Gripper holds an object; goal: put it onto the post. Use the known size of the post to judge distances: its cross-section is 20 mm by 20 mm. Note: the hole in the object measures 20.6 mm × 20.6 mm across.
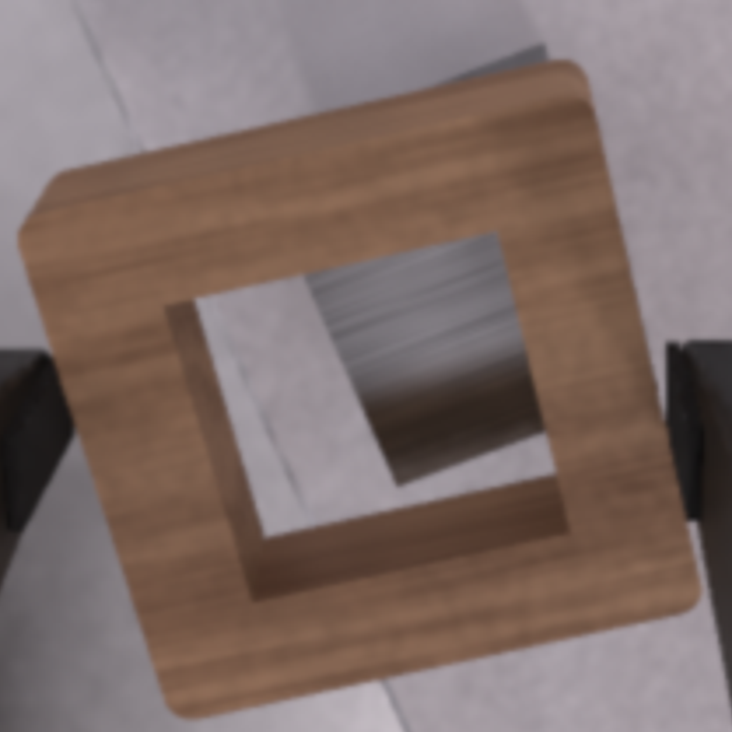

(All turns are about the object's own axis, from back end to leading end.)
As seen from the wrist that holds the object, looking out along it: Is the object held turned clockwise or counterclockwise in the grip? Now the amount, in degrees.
12° counterclockwise

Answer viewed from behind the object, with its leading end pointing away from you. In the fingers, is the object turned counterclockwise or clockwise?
Counterclockwise

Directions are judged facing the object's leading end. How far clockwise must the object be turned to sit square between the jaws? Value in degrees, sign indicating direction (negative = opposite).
-12
